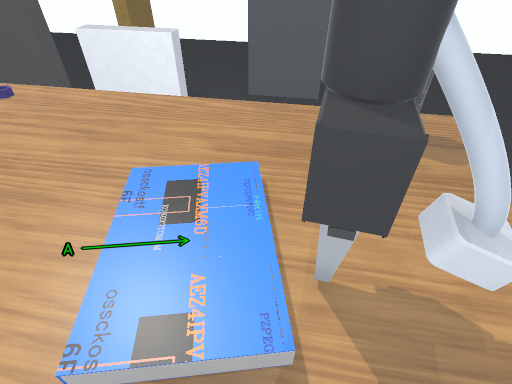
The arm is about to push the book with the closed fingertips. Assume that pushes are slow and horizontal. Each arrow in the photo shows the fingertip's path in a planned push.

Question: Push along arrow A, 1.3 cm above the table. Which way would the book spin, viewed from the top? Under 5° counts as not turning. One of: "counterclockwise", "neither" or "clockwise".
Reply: neither
